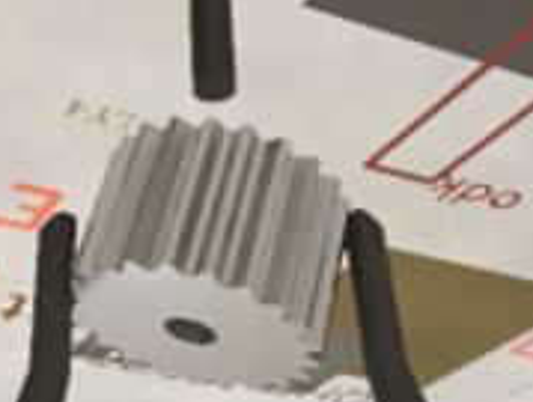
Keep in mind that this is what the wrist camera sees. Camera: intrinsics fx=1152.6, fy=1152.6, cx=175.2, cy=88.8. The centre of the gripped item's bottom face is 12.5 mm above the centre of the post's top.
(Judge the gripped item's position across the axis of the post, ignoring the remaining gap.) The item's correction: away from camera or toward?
Toward the camera.
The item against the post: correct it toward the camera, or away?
toward the camera
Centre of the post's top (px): (214, 90)
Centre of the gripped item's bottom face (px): (229, 191)
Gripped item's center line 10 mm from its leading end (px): (207, 270)
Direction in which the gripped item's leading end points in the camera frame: [0.26, -0.78, 0.57]
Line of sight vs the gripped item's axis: 59°
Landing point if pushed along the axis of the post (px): (224, 96)
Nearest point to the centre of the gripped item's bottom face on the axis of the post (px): (219, 185)
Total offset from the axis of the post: 1.8 mm
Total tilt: 16°
